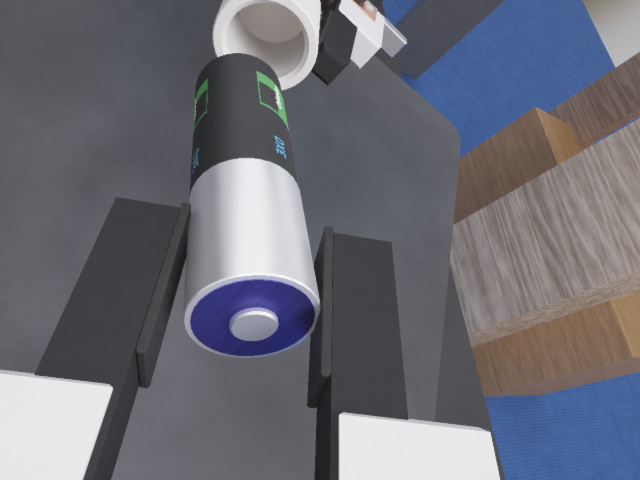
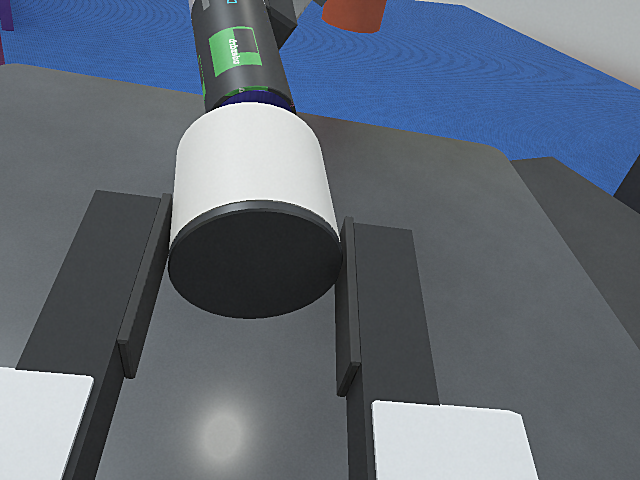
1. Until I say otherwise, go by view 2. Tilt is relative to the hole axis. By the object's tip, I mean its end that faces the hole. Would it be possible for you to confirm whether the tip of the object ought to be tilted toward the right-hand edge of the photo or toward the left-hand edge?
It ought to be tilted toward the left-hand edge.

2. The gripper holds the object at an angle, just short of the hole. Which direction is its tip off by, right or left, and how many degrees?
Right, 6 degrees

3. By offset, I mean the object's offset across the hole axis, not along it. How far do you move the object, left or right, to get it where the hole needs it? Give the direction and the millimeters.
1 mm left

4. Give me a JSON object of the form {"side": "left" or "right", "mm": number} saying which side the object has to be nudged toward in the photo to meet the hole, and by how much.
{"side": "left", "mm": 1}

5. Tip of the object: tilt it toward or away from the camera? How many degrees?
Toward, 8°

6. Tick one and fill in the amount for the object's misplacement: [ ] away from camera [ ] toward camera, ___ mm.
Away from camera, 5 mm
